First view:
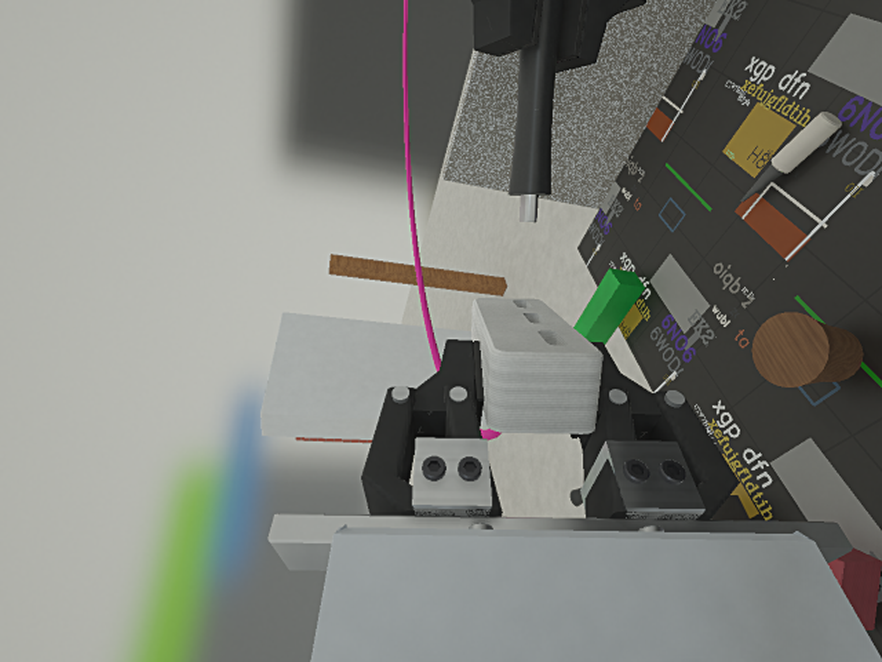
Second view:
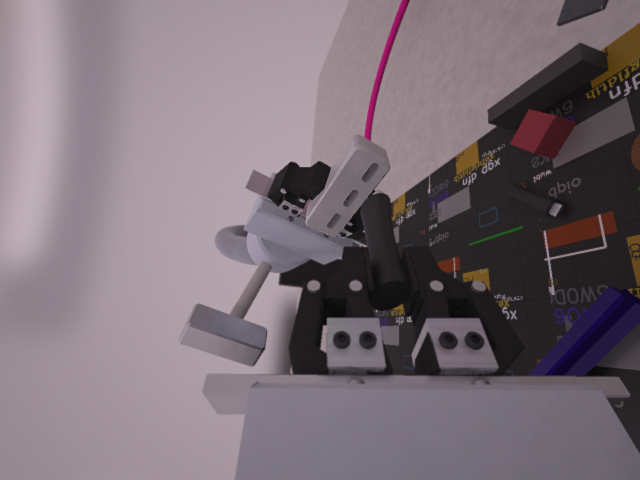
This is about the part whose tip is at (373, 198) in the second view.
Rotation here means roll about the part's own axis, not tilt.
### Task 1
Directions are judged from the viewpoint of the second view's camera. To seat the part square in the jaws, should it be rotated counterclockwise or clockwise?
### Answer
Counterclockwise
